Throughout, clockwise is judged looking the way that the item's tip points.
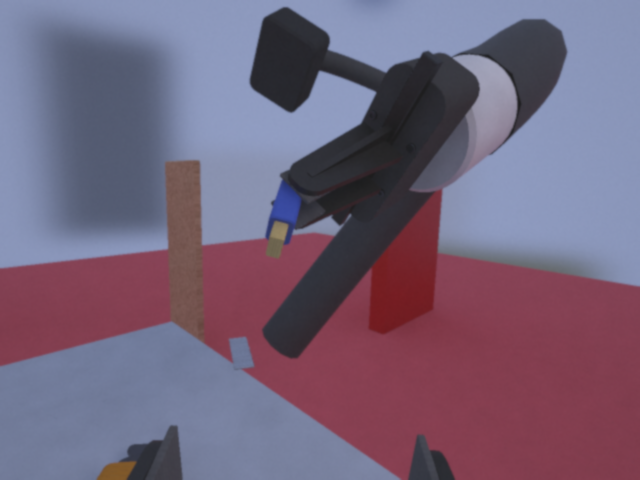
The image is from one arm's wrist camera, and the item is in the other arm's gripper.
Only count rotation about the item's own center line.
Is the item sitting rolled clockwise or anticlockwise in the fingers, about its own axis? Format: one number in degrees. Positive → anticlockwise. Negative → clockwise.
-4
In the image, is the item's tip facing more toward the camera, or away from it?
toward
